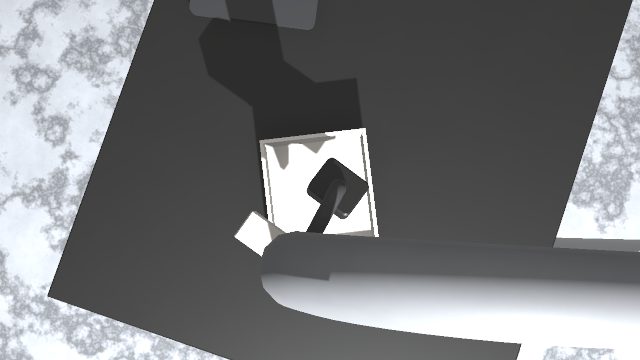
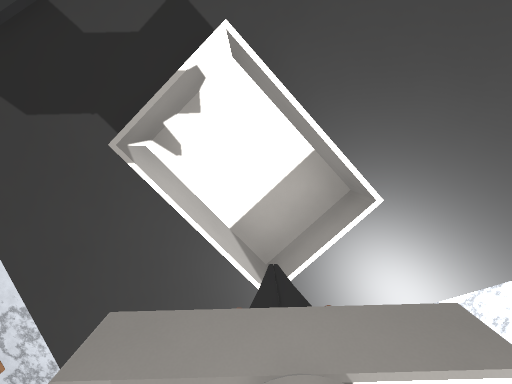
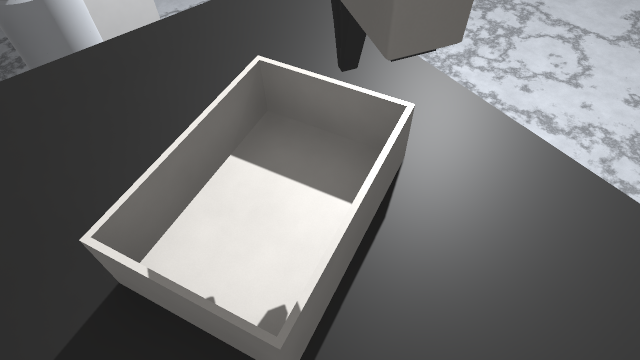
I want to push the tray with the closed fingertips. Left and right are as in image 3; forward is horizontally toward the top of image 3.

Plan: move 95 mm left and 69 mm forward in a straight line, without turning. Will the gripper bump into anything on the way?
No
